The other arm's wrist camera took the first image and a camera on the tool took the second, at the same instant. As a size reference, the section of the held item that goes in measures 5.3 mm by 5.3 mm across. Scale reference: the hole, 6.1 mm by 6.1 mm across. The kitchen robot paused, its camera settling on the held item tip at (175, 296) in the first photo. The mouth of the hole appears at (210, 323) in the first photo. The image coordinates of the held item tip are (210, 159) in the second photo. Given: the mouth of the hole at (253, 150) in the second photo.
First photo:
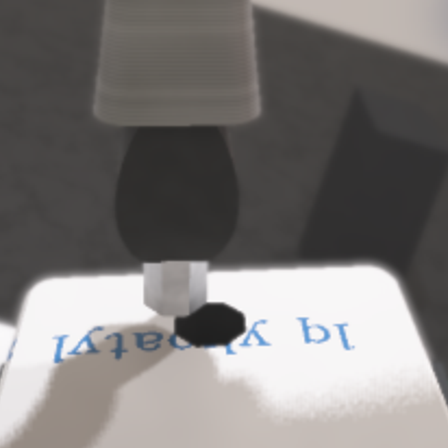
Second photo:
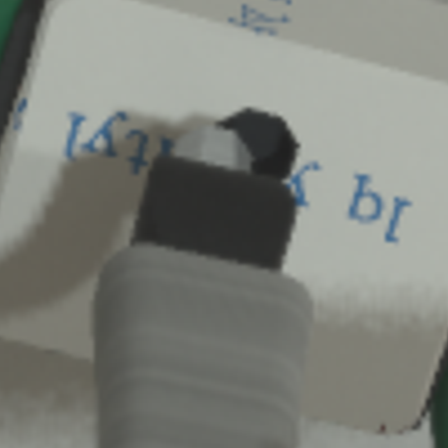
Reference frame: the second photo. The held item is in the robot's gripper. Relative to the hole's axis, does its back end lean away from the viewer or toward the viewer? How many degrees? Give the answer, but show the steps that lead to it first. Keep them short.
If it were straight, the held item would be seen about 27° from end-on
It's seen about 30° from end-on
Its back end leans 30 - 27 = 3° away from the viewer, so its tip points toward the viewer
So: Away, 3°

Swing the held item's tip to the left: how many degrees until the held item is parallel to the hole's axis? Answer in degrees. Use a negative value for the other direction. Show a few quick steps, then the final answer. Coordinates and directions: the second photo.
Tip at (210, 159)
20 mm back along its center line: (201, 335)
If it were straight, that would be at (195, 319)
The difference has a component of 7.2 px to the right
At about 17.33 px/mm, that's 7.2 / 17.33 = 0.4 mm
Its back end leans asin(0.4 / 20) = 1° that way, so its tip points to the left
So: -1

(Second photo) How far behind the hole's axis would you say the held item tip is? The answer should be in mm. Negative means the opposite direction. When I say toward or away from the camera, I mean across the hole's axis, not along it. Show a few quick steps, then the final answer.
The second photo: tip at (210, 159), hole at (253, 150)
The first photo: tip at (175, 296), hole at (210, 323)
Let g be the gap along the axis, d the offset away from the second photo's camera, and s the offset to the right in the second photo
s ≈ -2.9 mm
In the second photo it looks 0.8 mm out along the axis: 0.45 g + 0.89 d + 0.02 s = 0.8
In the first photo it looks 2.2 mm out along the axis: 0.81 g - 0.56 d + 0.13 s = 2.2
Solving: g = 2.9 mm, d = -0.5 mm
So: -0.5
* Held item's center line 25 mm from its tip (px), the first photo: (178, 16)
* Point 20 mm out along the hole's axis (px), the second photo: (246, 304)
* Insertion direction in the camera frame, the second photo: [0.01, -0.25, 0.97]
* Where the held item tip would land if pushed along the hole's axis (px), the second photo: (212, 141)
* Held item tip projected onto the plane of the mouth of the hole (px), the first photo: (175, 326)

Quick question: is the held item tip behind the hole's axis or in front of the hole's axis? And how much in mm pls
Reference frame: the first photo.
In front, 0.1 mm
